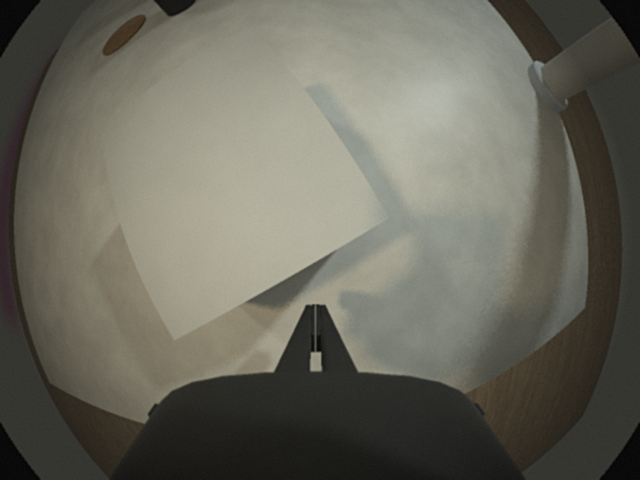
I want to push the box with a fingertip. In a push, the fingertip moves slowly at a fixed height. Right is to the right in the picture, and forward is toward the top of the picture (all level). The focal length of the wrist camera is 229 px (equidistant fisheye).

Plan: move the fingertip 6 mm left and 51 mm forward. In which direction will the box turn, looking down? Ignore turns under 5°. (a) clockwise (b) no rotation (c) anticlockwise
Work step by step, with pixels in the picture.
The push goes from (315, 312) to (305, 225).
In the picture, it goes mostly up.
The center of mass is at (229, 178).
The push's line passes right of the center of mass.
Pushing up, right of the center of mass, turns it counterclockwise.
Answer: c

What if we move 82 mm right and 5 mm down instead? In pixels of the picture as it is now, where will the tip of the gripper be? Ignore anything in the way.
(436, 302)

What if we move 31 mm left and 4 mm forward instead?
(263, 305)

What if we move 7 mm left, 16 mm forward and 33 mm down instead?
(306, 277)

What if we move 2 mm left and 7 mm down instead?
(311, 308)

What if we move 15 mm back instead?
(315, 335)

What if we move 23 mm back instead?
(315, 345)
